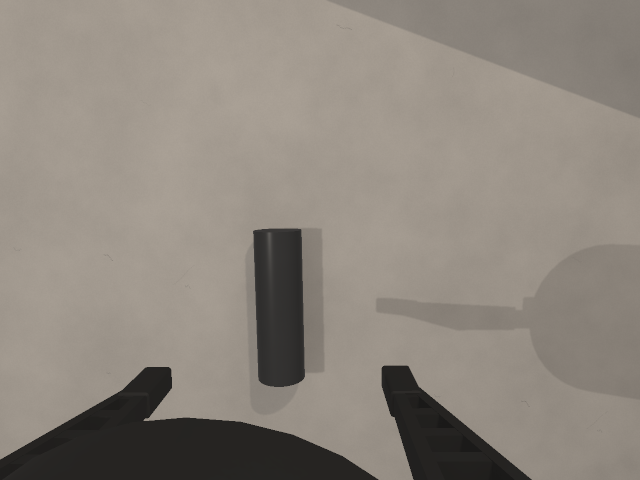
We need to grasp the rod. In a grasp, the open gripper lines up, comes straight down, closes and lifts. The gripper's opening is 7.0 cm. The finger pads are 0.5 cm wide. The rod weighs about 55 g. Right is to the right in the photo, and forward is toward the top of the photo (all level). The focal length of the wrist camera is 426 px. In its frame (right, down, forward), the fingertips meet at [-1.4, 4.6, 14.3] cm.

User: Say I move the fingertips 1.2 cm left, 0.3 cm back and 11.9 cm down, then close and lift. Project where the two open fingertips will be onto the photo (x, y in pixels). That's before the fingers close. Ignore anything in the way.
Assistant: [220, 299] and [335, 298]

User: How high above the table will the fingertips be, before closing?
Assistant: 1.6 cm

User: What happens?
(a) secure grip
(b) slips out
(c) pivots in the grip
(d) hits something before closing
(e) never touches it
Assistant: a

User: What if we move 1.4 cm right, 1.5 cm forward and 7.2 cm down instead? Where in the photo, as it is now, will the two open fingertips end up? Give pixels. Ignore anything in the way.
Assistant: [249, 287] and [389, 286]

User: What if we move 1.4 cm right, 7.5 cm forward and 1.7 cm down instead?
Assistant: [221, 153] and [418, 152]

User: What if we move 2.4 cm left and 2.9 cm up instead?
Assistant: [43, 425] and [305, 423]
